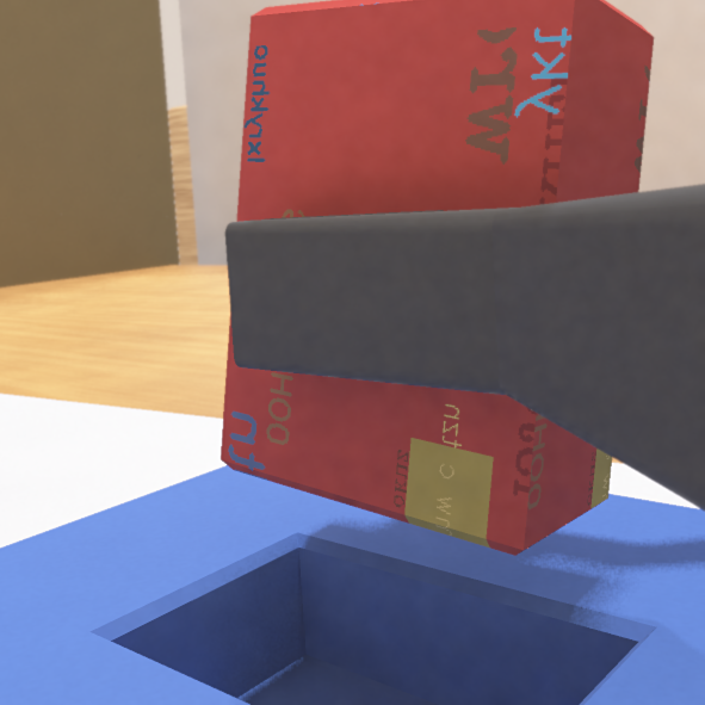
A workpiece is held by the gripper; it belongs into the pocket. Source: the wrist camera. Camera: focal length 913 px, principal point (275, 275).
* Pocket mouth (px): (362, 629)
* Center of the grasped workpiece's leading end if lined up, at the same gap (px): (356, 526)
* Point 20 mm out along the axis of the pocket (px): (348, 394)
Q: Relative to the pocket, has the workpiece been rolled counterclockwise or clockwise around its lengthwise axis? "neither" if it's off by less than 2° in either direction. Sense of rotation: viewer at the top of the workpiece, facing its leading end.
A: Counterclockwise
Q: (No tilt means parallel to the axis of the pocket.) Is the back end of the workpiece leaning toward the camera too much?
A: No
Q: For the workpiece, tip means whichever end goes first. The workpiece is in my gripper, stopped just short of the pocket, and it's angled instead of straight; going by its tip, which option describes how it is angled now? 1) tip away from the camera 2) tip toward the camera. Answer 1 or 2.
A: 2
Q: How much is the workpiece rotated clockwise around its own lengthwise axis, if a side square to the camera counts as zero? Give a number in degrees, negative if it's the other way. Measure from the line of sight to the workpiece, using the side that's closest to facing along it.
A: 28
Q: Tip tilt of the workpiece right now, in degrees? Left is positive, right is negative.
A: +8°
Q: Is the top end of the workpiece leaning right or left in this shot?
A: Right.
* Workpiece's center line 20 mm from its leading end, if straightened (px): (397, 272)
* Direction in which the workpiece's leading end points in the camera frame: [-0.07, 1.00, 0.07]
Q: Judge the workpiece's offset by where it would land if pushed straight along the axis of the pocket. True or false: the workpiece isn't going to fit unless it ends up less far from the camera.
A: True
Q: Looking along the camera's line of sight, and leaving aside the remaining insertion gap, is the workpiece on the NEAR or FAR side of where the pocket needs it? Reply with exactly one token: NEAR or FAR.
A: FAR
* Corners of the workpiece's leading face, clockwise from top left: (233, 470), (336, 442), (593, 507), (515, 555)
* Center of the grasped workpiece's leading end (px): (409, 488)
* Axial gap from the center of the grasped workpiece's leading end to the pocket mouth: 9 mm
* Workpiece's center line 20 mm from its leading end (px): (427, 272)
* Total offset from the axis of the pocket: 10 mm
